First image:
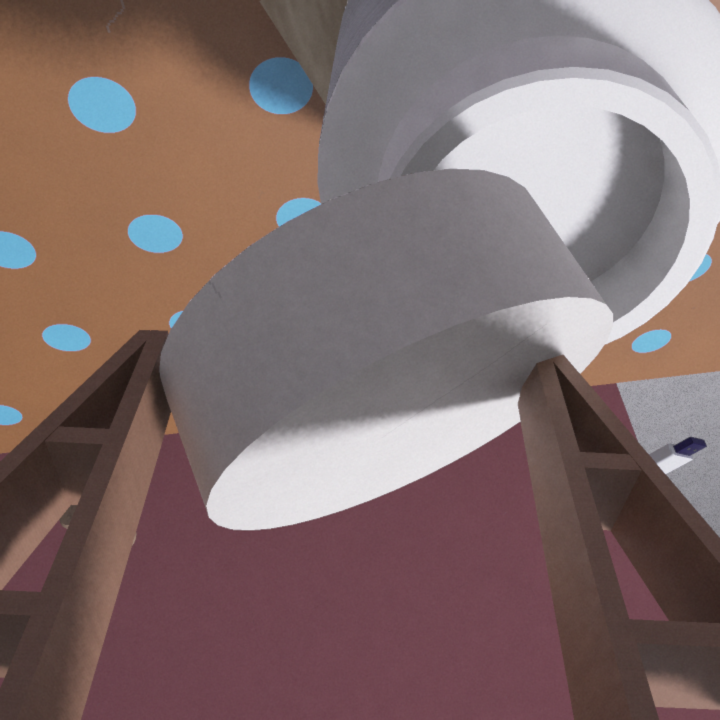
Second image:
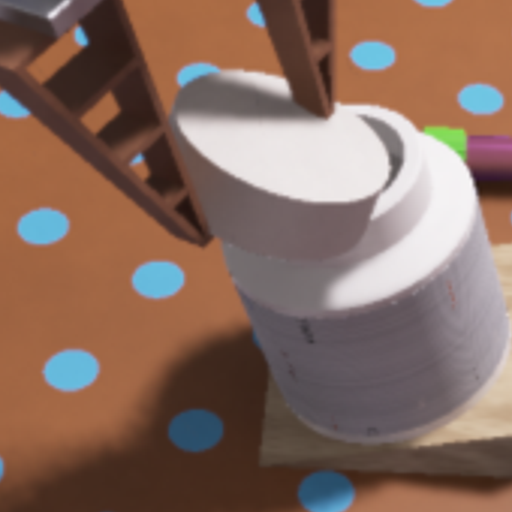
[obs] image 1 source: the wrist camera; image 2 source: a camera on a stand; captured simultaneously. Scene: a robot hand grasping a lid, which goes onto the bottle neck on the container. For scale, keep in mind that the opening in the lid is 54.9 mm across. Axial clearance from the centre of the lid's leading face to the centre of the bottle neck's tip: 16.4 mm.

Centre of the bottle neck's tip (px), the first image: x=543, y=242
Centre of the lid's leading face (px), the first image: x=358, y=316
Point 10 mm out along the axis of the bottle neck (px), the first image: x=554, y=279
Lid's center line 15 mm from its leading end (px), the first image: x=403, y=404
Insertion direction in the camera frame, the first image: [0.04, -0.67, 0.74]
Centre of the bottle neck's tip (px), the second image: x=329, y=165
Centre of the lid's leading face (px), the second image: x=262, y=192
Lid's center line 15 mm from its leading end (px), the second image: x=279, y=146
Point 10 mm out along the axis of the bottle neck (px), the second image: x=320, y=139
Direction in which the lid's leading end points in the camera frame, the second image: [-0.37, 0.76, 0.54]
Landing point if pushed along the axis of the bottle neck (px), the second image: x=279, y=236
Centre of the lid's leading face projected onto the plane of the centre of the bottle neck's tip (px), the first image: x=362, y=253
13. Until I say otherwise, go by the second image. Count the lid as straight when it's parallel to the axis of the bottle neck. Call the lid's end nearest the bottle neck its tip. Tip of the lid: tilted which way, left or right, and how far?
34.4° to the left
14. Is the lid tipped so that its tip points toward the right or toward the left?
Its tip points toward the left.
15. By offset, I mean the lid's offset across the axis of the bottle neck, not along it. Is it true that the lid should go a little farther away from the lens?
Yes
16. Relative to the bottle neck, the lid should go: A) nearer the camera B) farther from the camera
B
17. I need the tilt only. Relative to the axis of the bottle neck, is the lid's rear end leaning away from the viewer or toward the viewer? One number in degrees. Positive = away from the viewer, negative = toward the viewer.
1.6
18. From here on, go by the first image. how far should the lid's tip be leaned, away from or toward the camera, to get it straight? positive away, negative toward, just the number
+27.5°
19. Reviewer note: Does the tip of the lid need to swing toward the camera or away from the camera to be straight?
The tip needs to swing 27.5° away from the camera.
